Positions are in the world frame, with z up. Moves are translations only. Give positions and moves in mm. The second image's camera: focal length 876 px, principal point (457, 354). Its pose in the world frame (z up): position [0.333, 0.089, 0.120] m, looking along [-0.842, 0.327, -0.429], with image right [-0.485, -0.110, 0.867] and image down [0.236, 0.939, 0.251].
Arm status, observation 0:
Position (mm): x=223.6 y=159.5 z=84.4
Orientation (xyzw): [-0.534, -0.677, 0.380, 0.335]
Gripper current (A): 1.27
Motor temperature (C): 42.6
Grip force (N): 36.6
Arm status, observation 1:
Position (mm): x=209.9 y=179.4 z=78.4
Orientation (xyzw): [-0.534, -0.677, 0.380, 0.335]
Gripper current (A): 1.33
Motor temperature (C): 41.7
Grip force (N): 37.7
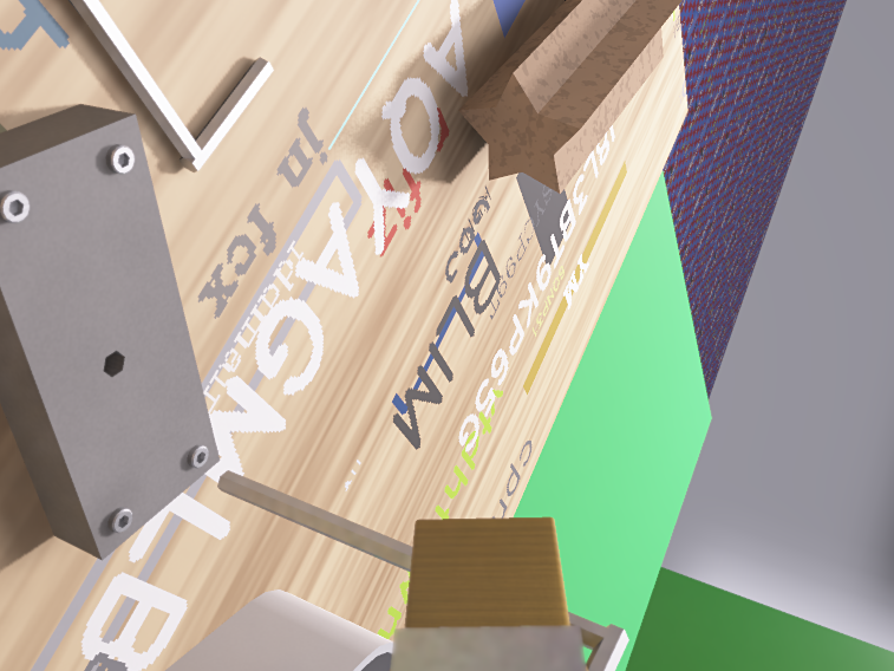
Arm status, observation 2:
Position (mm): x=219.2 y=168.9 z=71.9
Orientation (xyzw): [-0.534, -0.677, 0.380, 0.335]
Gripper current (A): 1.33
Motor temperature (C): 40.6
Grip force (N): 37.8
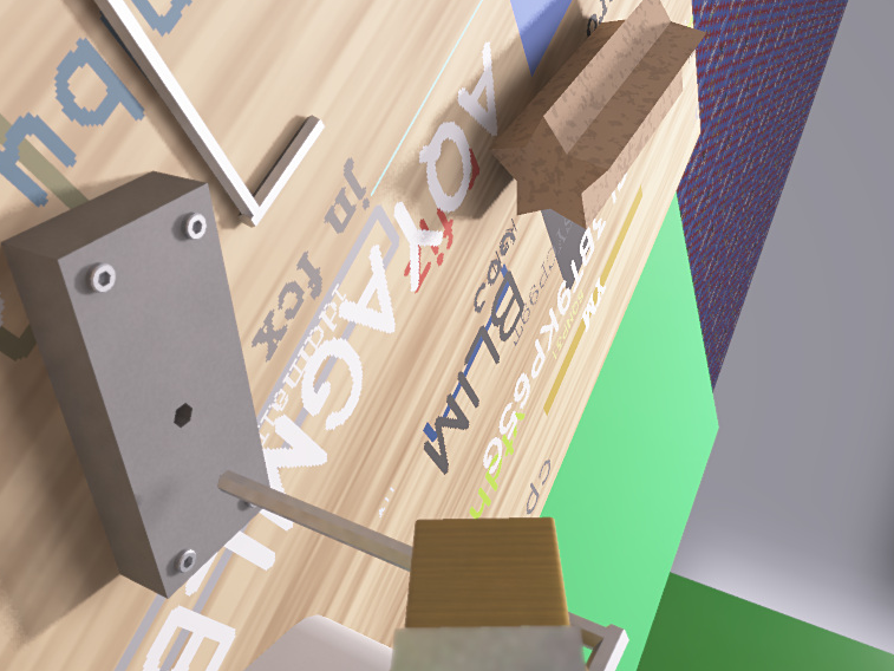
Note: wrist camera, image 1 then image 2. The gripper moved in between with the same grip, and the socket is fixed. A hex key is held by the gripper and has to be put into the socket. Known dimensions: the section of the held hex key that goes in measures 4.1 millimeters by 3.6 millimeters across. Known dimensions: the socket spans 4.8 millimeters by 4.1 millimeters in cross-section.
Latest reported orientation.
[-0.534, -0.677, 0.380, 0.335]
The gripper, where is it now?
x=219.2 y=168.9 z=71.9
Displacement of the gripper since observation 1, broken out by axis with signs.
x=9.3 y=-10.5 z=-6.5
